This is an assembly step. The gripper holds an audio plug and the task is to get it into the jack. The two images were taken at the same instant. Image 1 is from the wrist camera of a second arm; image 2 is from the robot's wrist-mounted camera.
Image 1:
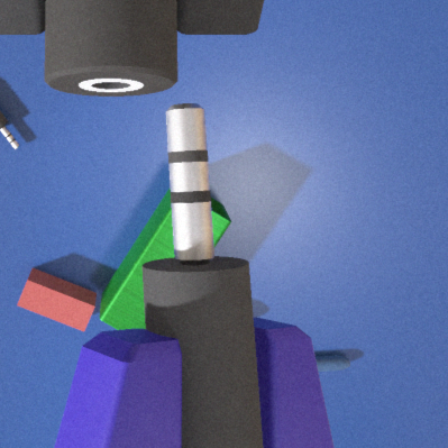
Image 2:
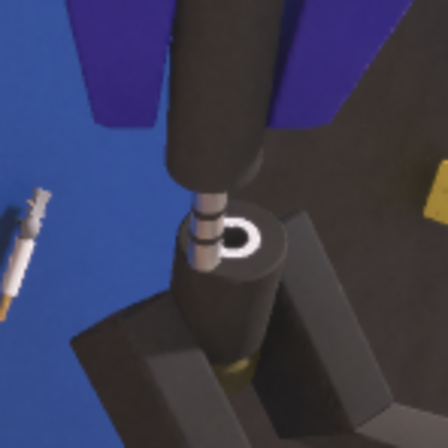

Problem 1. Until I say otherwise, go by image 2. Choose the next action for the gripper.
Swing the audio plug's tail end 3.3° right, pivoting on its tip. Move the audio plug 2.7 mm right and 6.5 mm farther from the camera. Then slide it straight in.
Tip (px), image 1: [184, 105]
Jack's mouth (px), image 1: [111, 85]
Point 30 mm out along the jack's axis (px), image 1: [111, 423]
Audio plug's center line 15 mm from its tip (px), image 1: [195, 275]
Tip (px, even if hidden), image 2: [203, 262]
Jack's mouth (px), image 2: [232, 237]
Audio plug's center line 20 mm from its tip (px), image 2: [217, 108]
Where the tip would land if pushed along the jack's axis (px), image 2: [200, 277]
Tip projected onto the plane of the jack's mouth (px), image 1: [184, 80]
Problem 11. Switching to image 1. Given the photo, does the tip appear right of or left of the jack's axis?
Right
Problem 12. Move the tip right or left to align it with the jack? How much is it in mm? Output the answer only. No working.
6.8 mm left
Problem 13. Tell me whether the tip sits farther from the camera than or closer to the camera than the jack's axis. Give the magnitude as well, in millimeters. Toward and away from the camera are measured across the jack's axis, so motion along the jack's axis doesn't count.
1.9 mm closer
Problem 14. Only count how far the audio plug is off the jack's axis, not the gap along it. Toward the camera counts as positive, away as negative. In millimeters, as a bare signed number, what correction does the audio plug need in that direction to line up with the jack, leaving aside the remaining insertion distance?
-1.9
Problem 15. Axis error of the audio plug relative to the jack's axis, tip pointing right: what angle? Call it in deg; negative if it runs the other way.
-2.6
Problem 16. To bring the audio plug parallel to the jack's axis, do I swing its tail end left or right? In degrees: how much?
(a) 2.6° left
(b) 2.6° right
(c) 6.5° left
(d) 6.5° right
a
